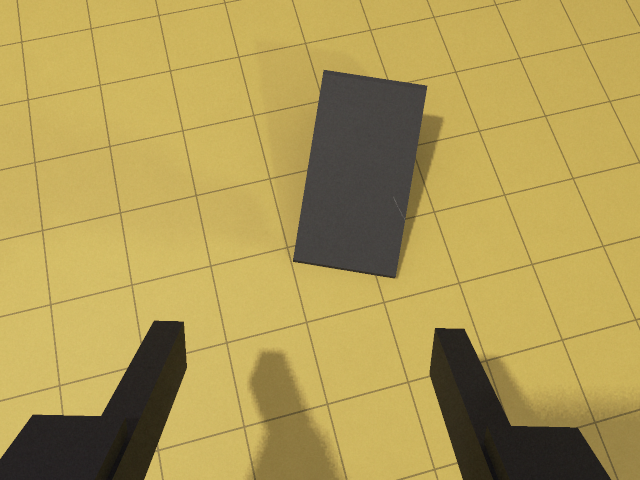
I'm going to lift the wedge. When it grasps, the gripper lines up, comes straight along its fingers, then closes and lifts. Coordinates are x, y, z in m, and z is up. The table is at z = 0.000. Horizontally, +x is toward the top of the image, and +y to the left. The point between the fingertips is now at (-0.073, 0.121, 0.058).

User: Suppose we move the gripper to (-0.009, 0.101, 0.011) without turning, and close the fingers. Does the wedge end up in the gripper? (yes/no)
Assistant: yes

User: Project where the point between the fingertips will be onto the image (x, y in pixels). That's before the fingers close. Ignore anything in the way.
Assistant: (360, 202)
